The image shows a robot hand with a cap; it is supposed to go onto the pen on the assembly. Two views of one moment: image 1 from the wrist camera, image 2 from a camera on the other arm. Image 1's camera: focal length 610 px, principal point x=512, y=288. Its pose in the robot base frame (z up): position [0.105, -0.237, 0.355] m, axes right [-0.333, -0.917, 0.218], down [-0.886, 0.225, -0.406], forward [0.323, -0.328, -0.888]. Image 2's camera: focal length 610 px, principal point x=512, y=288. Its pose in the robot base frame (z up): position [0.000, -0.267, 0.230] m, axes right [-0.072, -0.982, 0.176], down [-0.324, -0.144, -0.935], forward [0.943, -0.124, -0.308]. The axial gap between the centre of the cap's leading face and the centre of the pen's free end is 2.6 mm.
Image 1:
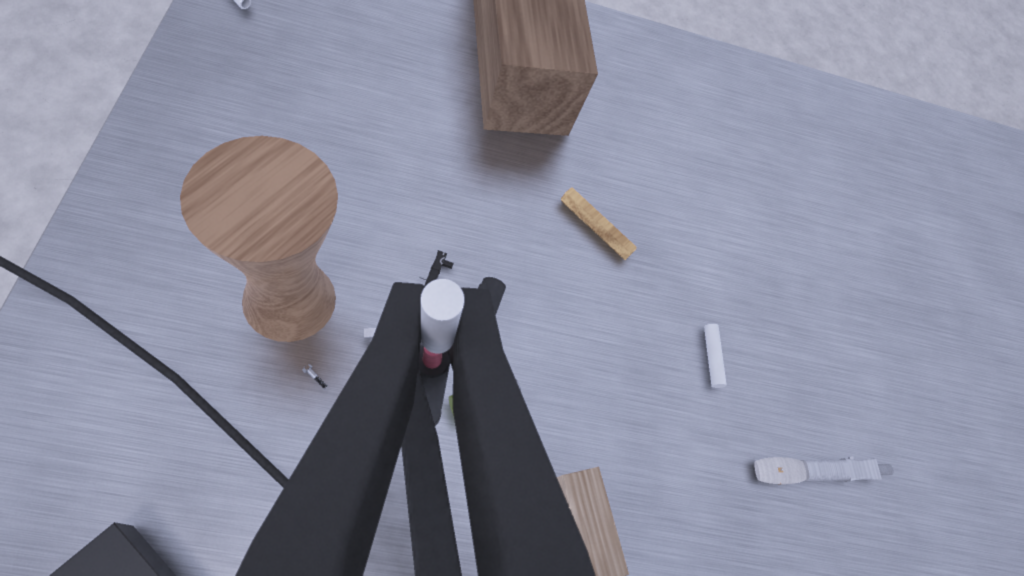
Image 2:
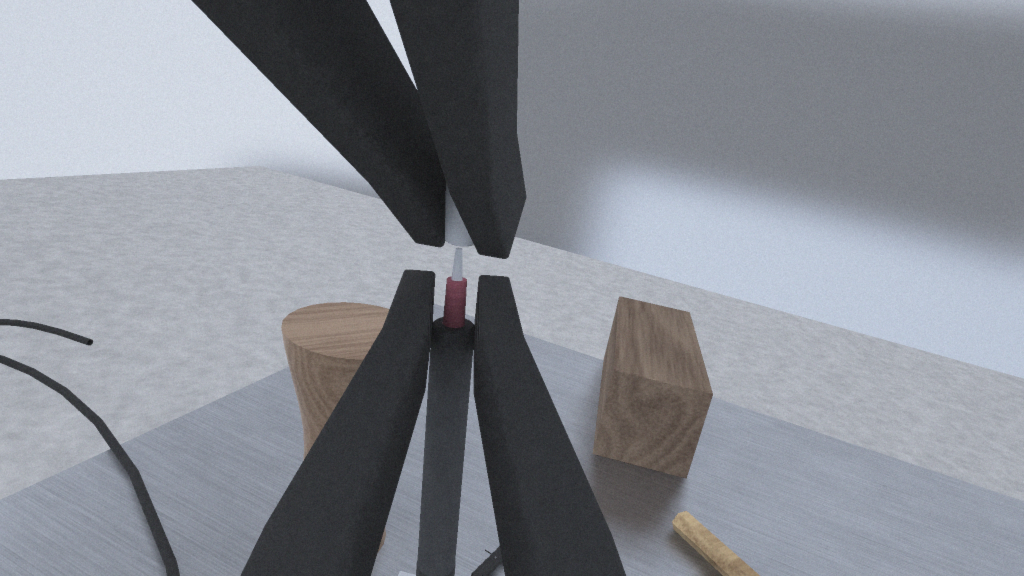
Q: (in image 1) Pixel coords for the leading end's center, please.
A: x=437, y=337

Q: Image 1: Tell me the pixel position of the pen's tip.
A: x=433, y=338

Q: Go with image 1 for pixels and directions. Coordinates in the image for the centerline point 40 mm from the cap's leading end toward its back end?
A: x=442, y=301

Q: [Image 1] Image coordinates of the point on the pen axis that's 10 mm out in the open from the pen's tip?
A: x=434, y=326

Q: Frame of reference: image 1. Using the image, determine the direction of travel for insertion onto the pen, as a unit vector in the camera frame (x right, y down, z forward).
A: [-0.14, 0.39, 0.91]

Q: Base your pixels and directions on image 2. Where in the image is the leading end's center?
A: x=462, y=240

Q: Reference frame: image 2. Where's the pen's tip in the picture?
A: x=459, y=248

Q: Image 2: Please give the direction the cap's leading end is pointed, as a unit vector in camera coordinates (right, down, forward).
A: [-0.06, 0.90, 0.42]

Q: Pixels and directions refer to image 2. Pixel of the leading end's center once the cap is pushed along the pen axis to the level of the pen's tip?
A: x=462, y=249

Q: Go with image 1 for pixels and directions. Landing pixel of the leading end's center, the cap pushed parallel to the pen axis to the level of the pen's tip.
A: x=437, y=340

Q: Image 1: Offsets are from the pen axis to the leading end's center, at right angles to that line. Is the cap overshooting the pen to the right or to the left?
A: right

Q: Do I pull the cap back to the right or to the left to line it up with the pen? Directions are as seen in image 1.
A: left

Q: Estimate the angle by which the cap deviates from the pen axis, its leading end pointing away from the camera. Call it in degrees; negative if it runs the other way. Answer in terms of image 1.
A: +7

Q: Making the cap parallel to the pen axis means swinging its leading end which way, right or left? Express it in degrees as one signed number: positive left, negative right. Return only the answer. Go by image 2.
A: +2

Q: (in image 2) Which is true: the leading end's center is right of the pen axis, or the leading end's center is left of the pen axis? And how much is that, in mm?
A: Right, 0.8 mm

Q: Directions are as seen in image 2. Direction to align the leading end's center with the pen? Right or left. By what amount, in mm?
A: Left, 0.8 mm
